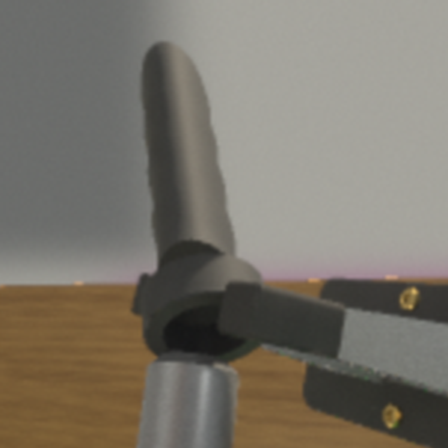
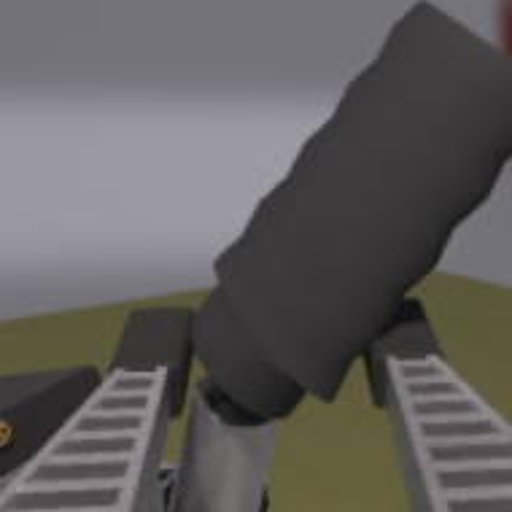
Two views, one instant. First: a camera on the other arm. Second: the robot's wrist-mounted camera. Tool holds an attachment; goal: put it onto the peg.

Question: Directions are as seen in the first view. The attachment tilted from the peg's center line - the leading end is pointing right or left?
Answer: Right

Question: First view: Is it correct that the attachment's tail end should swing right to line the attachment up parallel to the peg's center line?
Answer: Yes

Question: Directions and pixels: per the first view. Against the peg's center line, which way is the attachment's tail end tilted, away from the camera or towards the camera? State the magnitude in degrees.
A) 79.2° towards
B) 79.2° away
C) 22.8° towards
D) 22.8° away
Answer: D

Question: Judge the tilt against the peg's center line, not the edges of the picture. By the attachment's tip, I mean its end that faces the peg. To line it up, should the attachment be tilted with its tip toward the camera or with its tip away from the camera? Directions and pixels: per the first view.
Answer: Tilt it 22.8° with its tip away from the camera.

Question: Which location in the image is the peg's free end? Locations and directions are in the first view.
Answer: [194, 359]

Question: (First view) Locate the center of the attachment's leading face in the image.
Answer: [207, 332]

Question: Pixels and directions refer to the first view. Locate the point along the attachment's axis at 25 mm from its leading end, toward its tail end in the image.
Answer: [192, 223]

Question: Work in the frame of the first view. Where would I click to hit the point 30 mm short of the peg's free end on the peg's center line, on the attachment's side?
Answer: [211, 195]

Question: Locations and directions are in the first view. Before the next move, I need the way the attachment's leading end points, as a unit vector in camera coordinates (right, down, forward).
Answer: [0.09, 0.66, -0.74]

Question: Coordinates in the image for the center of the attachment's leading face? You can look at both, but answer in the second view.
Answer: [241, 362]

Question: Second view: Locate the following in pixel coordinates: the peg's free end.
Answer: [240, 384]

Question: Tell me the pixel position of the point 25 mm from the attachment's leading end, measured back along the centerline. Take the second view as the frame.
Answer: [331, 245]

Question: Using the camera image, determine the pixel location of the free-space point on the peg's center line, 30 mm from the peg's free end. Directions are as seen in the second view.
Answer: [276, 215]

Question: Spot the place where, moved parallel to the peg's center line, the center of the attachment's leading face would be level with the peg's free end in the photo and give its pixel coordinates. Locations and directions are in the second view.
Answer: [236, 389]

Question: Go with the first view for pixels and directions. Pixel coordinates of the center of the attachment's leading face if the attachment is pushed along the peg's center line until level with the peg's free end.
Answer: [205, 361]
